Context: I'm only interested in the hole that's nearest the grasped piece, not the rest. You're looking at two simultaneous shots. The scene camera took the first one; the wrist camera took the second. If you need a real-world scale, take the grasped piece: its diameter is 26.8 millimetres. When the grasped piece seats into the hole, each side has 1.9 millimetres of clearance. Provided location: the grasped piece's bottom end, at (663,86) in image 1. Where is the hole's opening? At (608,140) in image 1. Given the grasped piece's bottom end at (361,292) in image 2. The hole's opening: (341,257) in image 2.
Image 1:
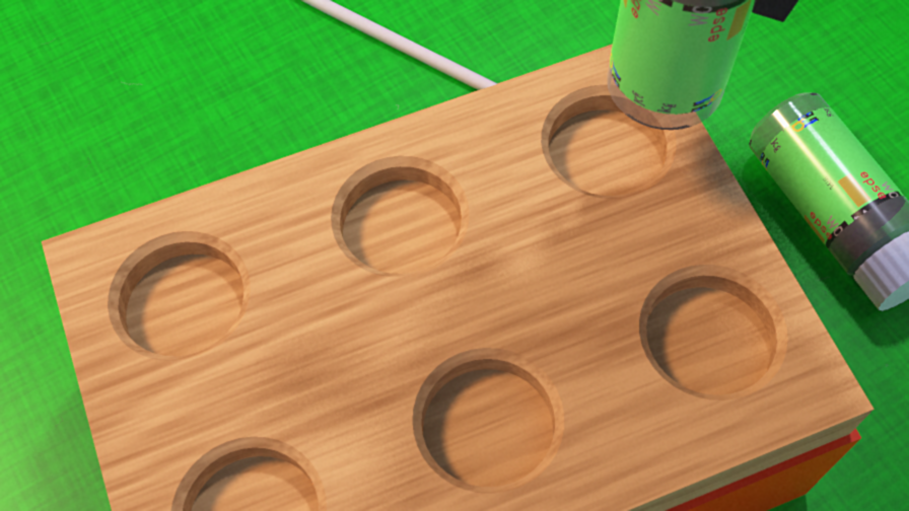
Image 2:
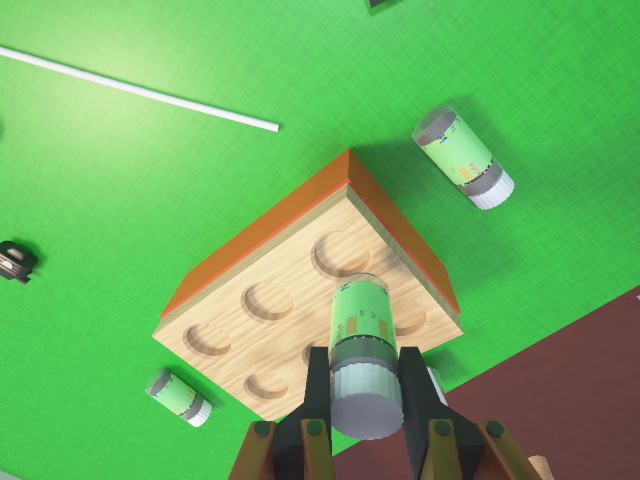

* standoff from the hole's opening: 28.6 mm
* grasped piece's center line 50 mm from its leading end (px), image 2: (363,376)
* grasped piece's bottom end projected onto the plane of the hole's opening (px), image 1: (647,152)
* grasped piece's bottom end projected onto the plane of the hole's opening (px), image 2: (360,259)
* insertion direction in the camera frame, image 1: [0.03, 0.45, 0.89]
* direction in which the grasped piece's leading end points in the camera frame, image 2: [0.08, -0.51, 0.86]
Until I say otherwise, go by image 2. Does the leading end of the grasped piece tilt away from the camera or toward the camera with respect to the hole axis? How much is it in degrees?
away, 1.3°
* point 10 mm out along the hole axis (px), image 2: (341,268)
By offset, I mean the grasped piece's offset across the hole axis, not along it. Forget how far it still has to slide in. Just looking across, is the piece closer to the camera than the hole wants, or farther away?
farther away
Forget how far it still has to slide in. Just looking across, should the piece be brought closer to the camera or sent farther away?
closer
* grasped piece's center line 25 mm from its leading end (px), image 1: (682,16)
